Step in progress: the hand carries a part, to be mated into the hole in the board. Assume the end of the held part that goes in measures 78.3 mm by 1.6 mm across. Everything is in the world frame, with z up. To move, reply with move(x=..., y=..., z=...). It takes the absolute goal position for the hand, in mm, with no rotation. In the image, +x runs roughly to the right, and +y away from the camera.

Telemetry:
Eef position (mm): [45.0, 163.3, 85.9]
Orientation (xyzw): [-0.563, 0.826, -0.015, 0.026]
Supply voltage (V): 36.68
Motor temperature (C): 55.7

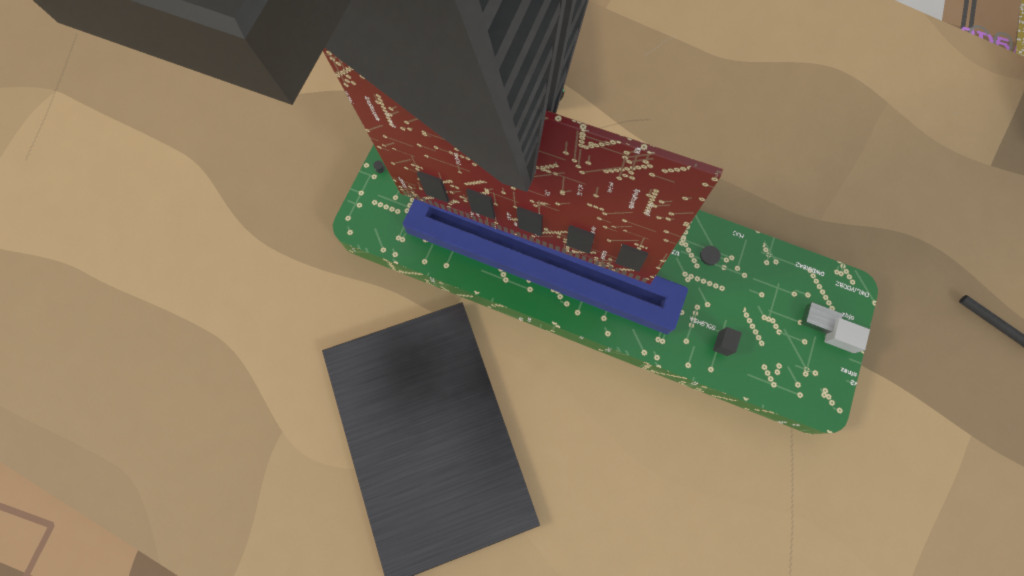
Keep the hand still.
move(x=45.0, y=163.3, z=85.9)
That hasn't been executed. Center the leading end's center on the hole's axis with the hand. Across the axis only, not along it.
move(x=52.1, y=161.9, z=85.9)
